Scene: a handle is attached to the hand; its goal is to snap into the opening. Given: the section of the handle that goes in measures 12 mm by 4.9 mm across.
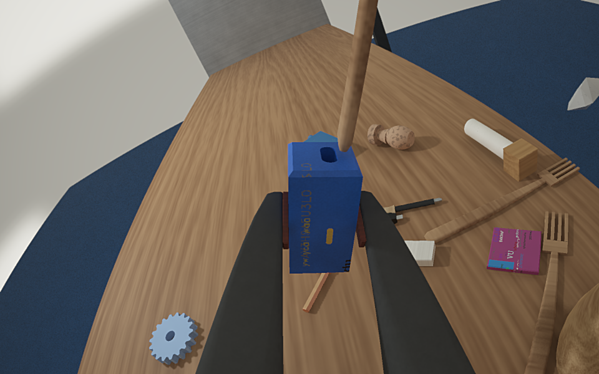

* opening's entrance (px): (328, 154)
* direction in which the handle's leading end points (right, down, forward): [-0.11, 0.84, 0.53]
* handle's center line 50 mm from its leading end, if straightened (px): (351, 14)
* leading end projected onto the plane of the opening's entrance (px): (342, 154)
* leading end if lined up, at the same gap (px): (329, 147)

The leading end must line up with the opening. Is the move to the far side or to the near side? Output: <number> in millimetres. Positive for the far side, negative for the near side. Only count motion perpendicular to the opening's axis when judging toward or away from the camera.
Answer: -0.8

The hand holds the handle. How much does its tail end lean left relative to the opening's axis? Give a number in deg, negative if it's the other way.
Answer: -6
